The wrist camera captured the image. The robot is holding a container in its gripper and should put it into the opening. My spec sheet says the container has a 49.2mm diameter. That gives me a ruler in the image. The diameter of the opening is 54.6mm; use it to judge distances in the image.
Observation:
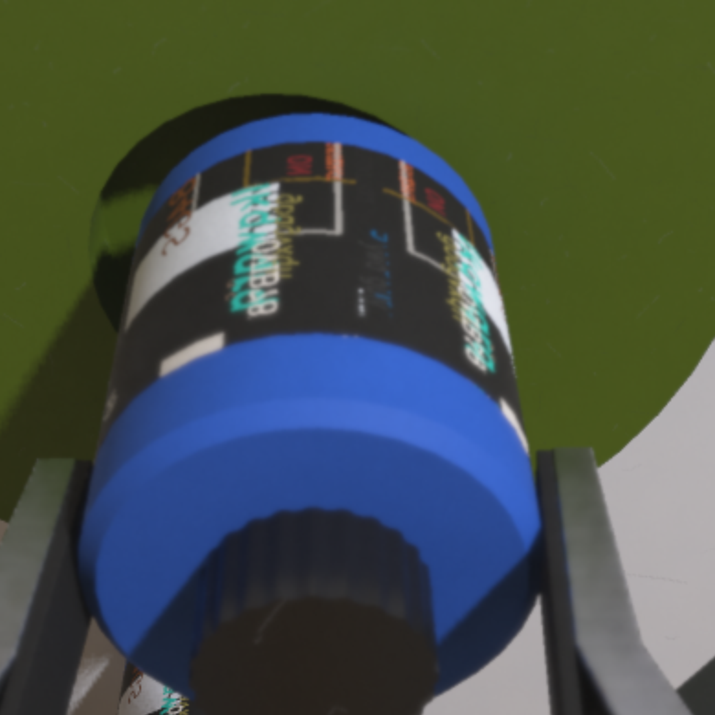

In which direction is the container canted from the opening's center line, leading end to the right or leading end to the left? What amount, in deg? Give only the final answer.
1° left
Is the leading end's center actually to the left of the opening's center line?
No
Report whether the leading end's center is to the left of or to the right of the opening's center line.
Right
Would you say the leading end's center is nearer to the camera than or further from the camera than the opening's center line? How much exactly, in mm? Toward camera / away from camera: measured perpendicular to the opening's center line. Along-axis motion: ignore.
2 mm nearer
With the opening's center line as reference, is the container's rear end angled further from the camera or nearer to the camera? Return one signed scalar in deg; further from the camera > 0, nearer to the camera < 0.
-1
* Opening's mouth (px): (285, 270)
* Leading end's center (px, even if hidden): (316, 268)
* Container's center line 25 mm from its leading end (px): (316, 379)
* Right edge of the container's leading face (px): (476, 277)
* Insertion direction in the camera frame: [-0.04, -0.66, 0.75]
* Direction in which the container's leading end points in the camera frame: [-0.07, -0.65, 0.76]
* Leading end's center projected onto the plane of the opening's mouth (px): (317, 258)
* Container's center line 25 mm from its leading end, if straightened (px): (311, 381)
